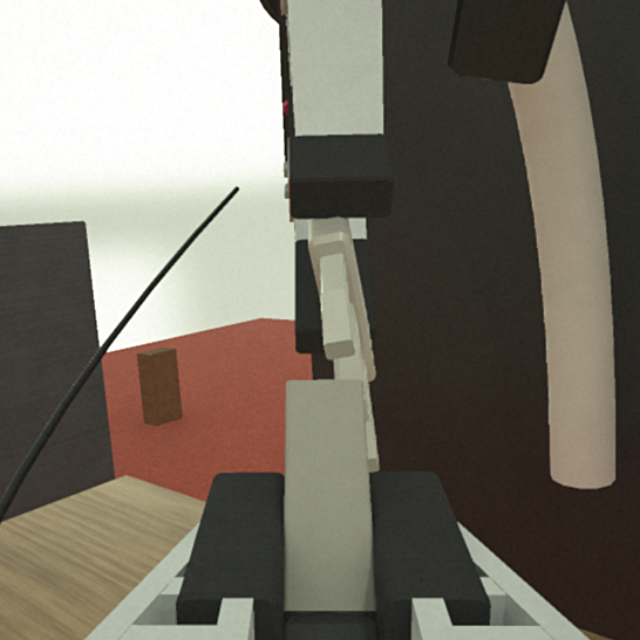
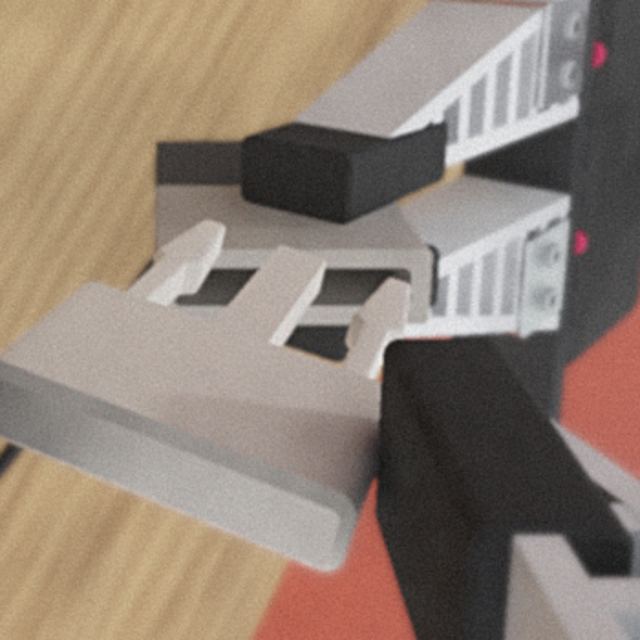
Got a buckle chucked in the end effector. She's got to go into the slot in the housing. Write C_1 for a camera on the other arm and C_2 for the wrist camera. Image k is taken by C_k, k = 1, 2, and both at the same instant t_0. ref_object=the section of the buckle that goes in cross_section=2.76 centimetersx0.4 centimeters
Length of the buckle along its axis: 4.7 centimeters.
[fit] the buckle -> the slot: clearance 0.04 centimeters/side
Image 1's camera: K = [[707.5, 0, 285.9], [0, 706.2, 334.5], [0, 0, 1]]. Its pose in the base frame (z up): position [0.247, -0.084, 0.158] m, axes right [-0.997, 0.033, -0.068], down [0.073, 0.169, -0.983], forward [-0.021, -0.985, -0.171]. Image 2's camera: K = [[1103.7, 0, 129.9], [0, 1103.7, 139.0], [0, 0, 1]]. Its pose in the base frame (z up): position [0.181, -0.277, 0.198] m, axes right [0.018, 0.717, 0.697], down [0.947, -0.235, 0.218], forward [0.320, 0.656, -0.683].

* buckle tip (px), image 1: (353, 411)
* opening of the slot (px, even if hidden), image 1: (323, 441)
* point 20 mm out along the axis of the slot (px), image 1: (320, 328)
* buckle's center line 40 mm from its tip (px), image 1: (340, 280)
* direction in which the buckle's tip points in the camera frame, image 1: [-0.02, 0.54, -0.84]
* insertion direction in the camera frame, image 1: [-0.01, 0.81, -0.58]
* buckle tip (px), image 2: (300, 266)
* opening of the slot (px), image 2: (291, 287)
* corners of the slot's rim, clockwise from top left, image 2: (173, 268), (412, 268), (410, 306), (173, 306)
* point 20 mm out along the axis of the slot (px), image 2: (314, 359)
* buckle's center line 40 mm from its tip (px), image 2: (179, 426)
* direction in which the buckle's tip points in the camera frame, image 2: [0.39, -0.23, 0.89]
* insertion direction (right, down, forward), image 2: [0.02, -0.24, 0.97]
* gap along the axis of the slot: 5 mm
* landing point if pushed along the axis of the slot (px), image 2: (295, 252)
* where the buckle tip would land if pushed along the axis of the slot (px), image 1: (354, 440)
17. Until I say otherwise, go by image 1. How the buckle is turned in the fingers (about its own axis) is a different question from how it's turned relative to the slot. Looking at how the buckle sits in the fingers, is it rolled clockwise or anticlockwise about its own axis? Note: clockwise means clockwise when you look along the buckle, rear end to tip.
clockwise
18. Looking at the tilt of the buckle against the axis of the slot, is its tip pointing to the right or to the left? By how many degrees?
right, 1 deg
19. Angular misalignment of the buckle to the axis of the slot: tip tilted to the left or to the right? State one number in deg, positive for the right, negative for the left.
1
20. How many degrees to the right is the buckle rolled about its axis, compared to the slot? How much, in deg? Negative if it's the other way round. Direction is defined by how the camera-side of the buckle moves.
-11
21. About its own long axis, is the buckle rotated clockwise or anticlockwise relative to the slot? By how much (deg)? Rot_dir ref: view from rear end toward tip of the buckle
clockwise, 11 deg
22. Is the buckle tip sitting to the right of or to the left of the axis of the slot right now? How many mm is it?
right, 4 mm
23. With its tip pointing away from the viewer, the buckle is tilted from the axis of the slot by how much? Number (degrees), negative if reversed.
-21
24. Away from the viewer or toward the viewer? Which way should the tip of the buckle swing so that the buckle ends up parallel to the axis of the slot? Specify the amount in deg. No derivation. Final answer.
away, 21 deg
